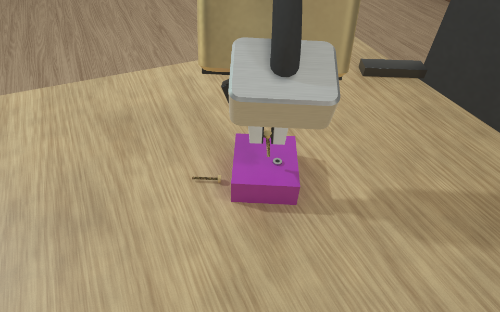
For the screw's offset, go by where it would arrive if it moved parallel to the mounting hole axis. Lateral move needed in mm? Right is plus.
8.4 mm
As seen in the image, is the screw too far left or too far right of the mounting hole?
Too far left
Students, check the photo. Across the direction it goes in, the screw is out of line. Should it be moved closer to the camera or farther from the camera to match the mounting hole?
Farther
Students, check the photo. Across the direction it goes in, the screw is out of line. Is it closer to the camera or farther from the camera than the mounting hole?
Closer
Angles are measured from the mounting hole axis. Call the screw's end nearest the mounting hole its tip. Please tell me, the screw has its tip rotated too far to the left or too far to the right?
Too far to the right.
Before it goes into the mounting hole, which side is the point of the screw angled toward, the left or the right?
It's angled toward the right.
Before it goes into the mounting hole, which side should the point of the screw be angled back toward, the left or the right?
It should be angled back toward the left.
